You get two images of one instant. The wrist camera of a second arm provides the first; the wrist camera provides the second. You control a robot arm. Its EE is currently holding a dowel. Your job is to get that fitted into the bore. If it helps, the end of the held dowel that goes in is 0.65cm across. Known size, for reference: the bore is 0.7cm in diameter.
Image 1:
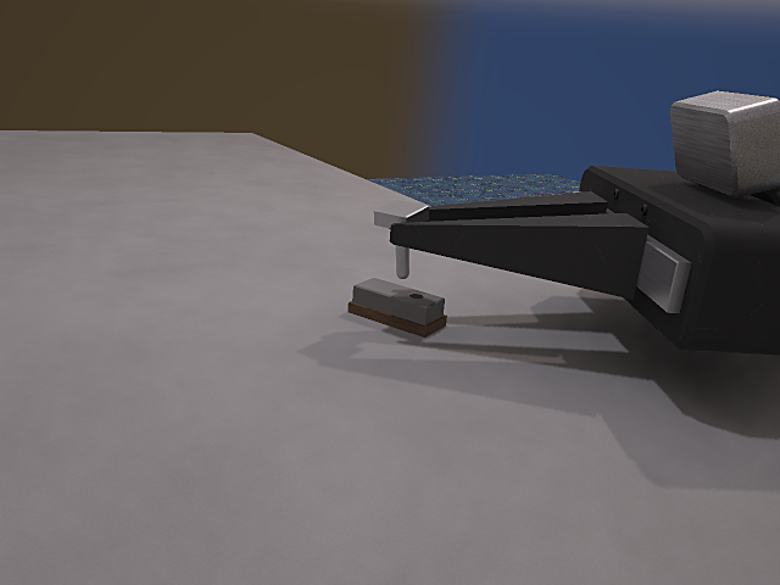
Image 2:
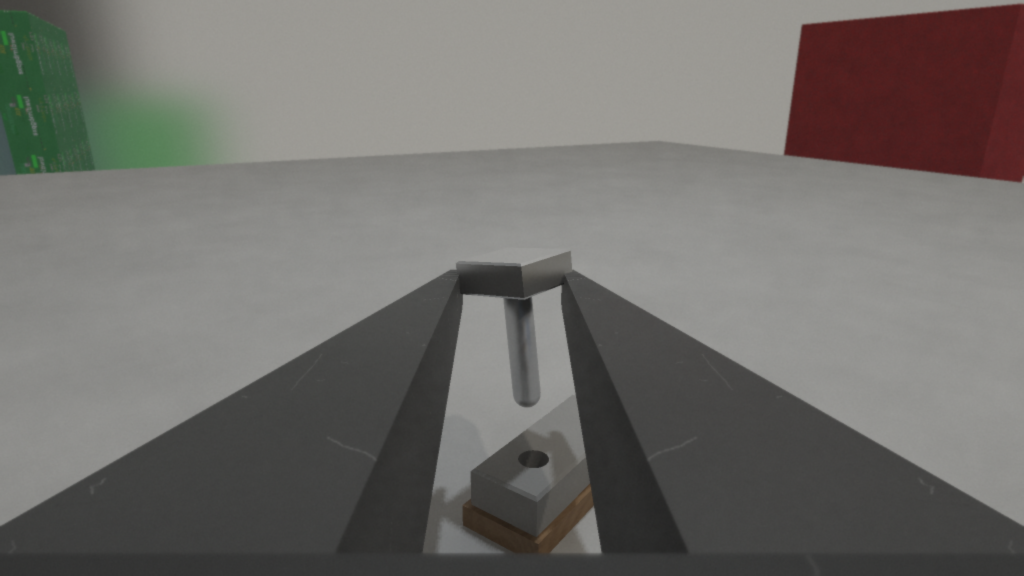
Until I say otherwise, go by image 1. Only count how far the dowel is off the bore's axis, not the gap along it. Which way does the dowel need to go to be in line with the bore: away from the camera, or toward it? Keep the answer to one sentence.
It needs to go away from the camera.

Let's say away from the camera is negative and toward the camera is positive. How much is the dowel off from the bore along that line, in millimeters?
+1.9 mm

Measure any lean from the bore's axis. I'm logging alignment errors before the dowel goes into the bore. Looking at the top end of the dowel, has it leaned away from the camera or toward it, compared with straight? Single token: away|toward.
toward

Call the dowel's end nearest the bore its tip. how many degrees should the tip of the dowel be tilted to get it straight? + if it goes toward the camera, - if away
+6°

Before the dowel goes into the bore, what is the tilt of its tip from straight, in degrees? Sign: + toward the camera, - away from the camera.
-6°

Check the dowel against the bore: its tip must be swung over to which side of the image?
Left

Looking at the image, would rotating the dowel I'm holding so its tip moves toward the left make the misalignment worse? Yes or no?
No

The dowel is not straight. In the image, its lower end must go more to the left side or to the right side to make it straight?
left

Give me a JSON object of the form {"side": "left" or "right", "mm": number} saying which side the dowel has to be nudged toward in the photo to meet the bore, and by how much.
{"side": "right", "mm": 7.4}

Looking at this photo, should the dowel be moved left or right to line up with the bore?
It should be moved right.
